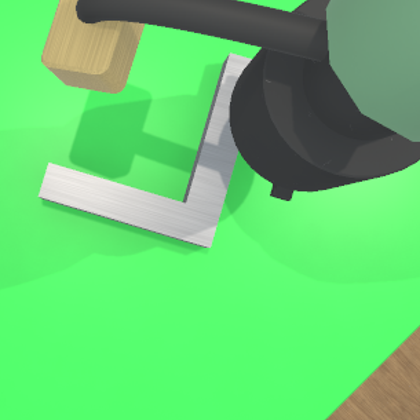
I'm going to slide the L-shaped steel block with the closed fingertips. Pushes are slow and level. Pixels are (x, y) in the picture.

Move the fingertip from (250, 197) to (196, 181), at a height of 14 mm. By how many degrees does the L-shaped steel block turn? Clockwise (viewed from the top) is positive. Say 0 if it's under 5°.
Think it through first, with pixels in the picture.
In the picture, it goes mostly left.
The center of mass is at (172, 172).
The push's line passes through the center of mass.
Pushing left, through the center of mass, slides it with almost no turn.
Answer: 0
